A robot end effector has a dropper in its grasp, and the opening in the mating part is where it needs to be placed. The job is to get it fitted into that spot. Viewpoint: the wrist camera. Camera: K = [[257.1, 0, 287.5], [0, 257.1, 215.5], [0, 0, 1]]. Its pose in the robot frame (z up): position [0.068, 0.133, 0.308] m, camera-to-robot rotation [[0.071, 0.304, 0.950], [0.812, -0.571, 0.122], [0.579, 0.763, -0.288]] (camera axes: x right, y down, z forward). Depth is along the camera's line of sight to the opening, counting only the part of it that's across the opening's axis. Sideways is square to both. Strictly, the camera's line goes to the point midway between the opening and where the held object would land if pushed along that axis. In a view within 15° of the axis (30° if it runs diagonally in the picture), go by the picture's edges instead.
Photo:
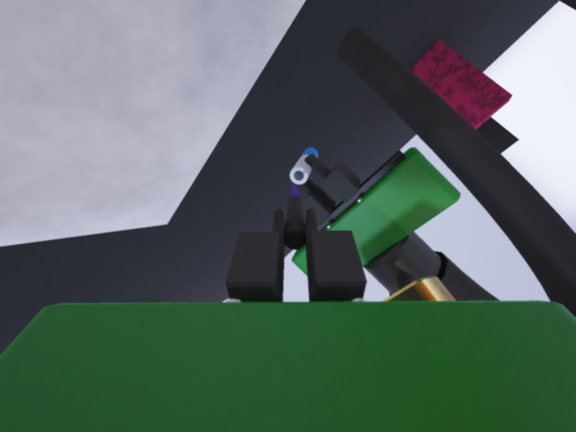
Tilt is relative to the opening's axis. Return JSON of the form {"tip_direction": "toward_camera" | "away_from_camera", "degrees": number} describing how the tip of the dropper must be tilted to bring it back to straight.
{"tip_direction": "toward_camera", "degrees": 10}

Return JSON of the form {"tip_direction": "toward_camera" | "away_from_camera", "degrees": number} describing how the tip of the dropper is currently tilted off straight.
{"tip_direction": "away_from_camera", "degrees": 10}

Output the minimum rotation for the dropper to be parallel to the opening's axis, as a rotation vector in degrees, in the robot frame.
[8, -2, 10]

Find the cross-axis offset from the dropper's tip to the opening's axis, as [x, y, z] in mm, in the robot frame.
[-1.1, 0.6, -0.9]

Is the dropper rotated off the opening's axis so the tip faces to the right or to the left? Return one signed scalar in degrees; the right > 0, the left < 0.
-8

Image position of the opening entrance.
(298, 175)

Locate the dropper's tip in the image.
(294, 185)

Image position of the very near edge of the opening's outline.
(301, 171)

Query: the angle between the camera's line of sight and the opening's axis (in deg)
22

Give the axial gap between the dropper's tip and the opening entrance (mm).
17

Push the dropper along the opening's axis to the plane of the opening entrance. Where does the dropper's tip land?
(298, 177)

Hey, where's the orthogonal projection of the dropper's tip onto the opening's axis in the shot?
(294, 183)
